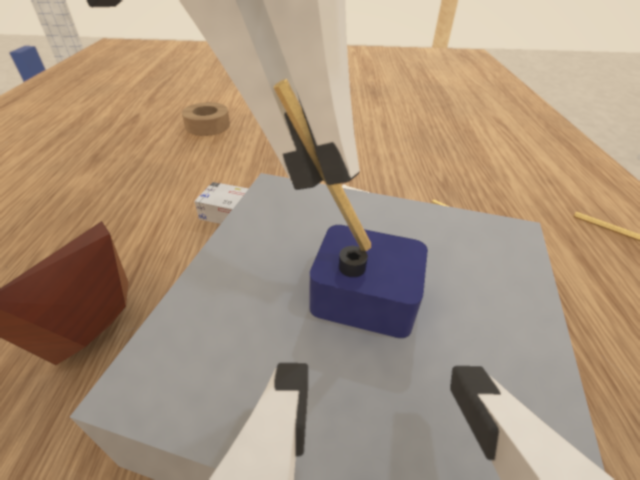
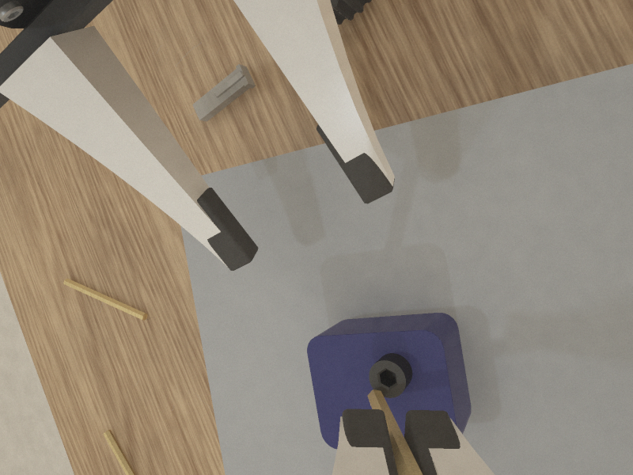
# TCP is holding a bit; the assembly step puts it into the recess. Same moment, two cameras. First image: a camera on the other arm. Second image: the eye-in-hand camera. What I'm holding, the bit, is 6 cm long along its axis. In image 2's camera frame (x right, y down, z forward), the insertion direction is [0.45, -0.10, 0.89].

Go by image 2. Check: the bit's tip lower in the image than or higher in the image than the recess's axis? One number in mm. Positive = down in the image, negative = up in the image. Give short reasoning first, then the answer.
Tip at (375, 397), recess at (387, 379)
Gap along the axis ≈ 0.9 mm
Pushed straight in, it lands at (376, 395)
Its miss has a component of 18.4 px down in the image
Scale that way ≈ 3.83 px/mm
Offset = 18.4 / 3.83 = 4.8 mm
So: +4.8
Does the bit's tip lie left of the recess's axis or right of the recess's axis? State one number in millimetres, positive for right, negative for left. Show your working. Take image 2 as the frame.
Tip at (375, 397), recess at (387, 379)
Gap along the axis ≈ 0.9 mm
Pushed straight in, it lands at (376, 395)
Its miss has a component of 10.4 px left
Scale that way ≈ 3.88 px/mm
Offset = 10.4 / 3.88 = 2.7 mm
So: -2.7
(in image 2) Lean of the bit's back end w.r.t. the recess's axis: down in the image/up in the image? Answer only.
Up
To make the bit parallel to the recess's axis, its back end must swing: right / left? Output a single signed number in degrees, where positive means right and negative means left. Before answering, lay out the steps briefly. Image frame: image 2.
Tip at (375, 397)
30 mm back along its center line: (394, 439)
If it were straight, that would be at (324, 455)
The difference has a component of 65.1 px right
At about 4.99 px/mm, that's 65.1 / 4.99 = 13.0 mm
Its back end leans asin(13.0 / 30) = 26° that way, so its tip points left
So: -26
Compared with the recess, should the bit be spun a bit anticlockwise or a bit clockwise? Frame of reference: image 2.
clockwise
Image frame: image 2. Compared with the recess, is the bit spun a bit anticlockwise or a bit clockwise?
anticlockwise
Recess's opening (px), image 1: (353, 255)
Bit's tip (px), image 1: (366, 247)
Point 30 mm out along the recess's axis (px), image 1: (362, 179)
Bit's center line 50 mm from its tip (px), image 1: (298, 117)
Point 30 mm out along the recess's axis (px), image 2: (338, 432)
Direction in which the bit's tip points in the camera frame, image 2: [0.01, 0.04, 1.00]
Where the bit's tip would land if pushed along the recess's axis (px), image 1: (366, 249)
